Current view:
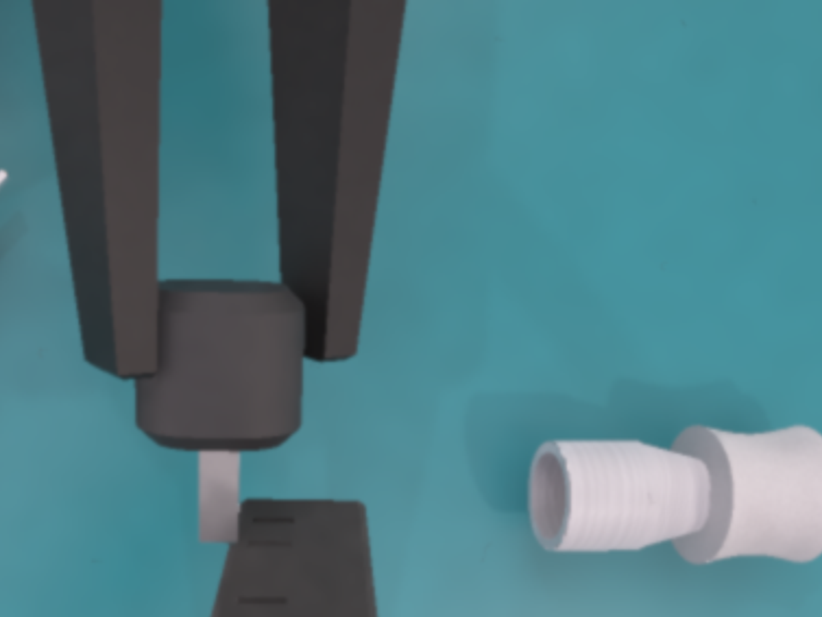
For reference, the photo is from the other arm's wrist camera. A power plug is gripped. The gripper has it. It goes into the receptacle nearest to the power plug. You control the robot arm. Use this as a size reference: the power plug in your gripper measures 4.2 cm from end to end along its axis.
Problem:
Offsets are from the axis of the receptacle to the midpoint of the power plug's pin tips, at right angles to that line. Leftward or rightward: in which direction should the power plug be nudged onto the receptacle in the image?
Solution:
Rightward
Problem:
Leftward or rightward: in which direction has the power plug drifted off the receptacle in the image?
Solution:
Leftward
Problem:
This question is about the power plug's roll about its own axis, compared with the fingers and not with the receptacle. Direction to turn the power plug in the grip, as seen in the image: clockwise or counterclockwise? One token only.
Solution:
counterclockwise
